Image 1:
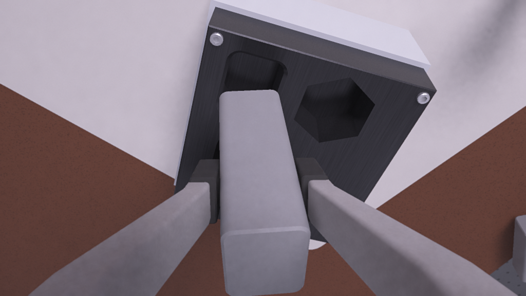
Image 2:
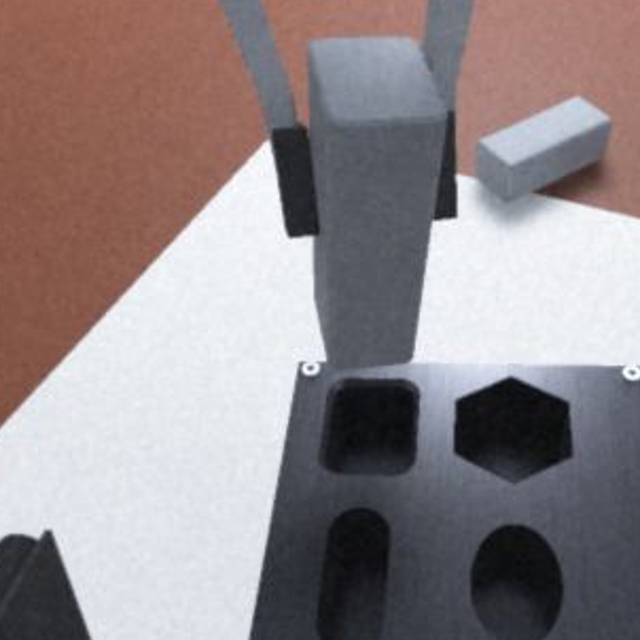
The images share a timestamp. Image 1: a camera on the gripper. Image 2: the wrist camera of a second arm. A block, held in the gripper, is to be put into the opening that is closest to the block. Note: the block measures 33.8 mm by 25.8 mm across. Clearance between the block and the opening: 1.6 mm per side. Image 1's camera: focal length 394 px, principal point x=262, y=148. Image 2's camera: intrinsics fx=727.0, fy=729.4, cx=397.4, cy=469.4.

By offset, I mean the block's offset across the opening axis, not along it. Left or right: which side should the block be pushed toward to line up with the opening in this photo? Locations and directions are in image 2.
left

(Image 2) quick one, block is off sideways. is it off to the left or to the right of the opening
to the right

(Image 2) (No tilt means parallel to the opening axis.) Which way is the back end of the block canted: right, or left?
It's canted right.

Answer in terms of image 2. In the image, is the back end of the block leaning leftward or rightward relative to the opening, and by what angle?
Rightward, 8°

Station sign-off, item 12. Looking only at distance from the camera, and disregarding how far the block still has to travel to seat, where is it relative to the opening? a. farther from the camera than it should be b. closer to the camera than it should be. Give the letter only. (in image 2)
a

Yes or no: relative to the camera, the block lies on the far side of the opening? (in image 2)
Yes

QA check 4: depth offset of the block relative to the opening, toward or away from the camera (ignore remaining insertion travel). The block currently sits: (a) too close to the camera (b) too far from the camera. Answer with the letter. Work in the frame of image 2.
b

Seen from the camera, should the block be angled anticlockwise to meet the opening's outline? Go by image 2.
No

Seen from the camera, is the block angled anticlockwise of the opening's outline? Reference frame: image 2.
Yes
